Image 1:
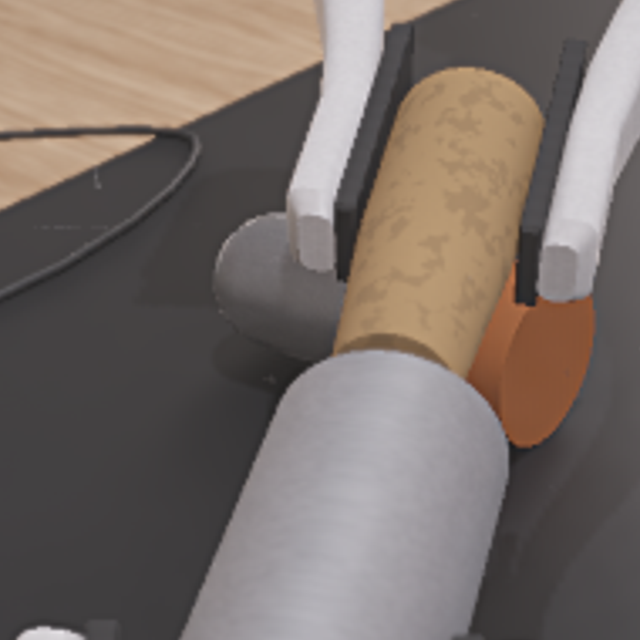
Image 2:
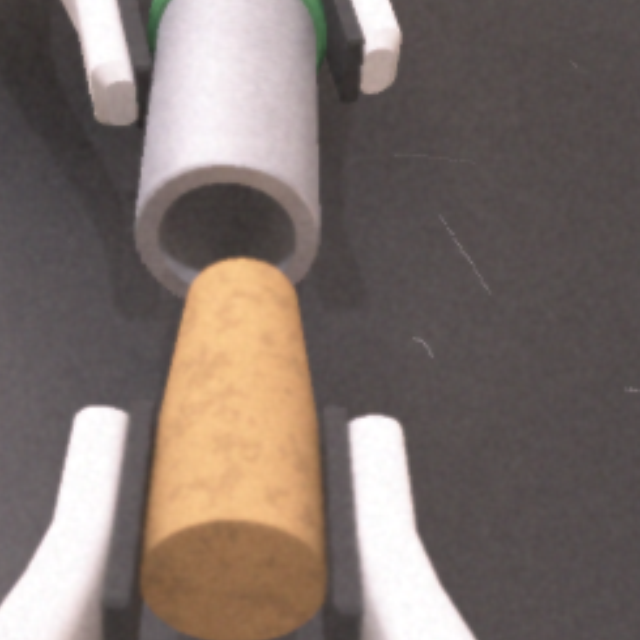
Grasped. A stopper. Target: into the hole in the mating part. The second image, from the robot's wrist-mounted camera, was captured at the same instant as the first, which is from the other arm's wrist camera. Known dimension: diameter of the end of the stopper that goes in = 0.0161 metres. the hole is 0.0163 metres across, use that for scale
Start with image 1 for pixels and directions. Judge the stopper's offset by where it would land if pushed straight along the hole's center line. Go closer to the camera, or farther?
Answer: Closer.
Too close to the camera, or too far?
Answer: Too far.
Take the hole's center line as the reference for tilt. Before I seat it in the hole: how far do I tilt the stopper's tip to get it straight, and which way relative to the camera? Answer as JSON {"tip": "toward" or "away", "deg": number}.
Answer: {"tip": "toward", "deg": 4}
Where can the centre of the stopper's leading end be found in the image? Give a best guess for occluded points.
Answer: [392, 385]
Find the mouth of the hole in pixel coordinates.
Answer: [390, 450]
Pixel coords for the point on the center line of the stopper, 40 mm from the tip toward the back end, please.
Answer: [467, 148]
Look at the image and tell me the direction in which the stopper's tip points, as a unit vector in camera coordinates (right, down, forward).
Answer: [-0.25, 0.77, -0.58]
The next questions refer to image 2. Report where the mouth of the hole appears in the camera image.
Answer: [227, 240]
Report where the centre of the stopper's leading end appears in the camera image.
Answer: [242, 305]
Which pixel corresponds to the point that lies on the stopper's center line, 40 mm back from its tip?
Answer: [233, 571]
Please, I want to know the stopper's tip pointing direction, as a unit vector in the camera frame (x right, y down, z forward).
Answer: [0.02, -0.72, 0.69]
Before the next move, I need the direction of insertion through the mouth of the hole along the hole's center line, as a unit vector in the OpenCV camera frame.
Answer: [0.02, -0.77, 0.64]
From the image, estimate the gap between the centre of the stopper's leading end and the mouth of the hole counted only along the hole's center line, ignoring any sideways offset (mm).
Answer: 10.5 mm
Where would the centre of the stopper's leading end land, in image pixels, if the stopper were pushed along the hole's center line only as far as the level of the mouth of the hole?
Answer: [244, 245]
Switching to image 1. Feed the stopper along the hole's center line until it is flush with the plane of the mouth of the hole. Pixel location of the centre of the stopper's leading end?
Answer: [368, 453]
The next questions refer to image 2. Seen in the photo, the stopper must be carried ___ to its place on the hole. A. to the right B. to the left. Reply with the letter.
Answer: B
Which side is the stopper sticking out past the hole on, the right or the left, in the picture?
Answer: right
